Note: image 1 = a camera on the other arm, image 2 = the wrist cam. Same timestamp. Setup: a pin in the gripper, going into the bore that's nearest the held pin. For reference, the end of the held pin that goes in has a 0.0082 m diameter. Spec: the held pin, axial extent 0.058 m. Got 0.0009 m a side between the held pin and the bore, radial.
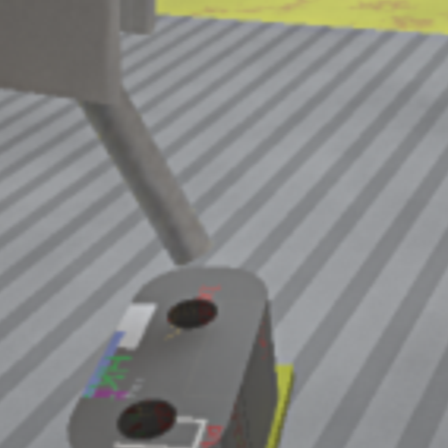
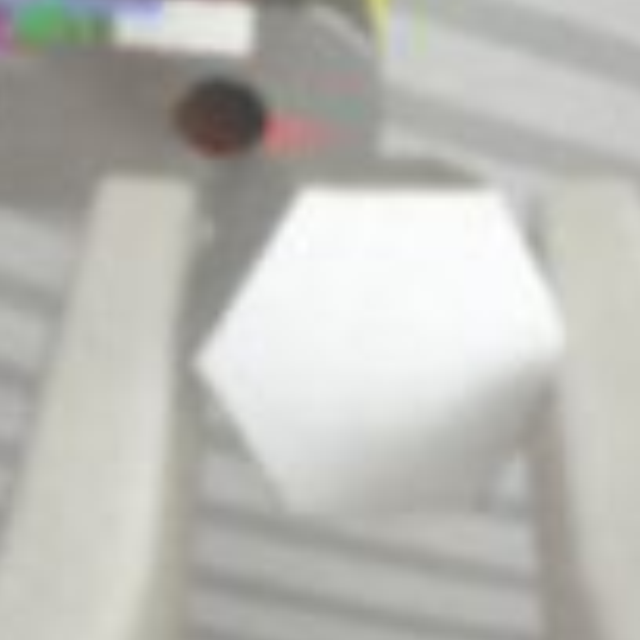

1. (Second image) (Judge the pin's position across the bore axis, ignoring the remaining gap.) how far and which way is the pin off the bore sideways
2.8 mm right
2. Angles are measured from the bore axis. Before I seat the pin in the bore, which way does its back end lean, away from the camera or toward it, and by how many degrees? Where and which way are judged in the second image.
Toward the camera, by 25 degrees.
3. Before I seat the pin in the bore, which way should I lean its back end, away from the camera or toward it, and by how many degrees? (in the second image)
Away from the camera, by 25 degrees.
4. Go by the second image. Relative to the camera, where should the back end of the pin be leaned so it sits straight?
Away from the camera
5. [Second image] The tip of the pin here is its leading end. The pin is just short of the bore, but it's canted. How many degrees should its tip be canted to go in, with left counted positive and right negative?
-9°
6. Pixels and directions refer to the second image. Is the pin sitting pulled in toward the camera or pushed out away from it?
Pushed out away from the camera, 1.4 mm.
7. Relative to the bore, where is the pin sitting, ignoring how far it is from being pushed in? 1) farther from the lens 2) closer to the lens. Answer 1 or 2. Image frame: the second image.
1
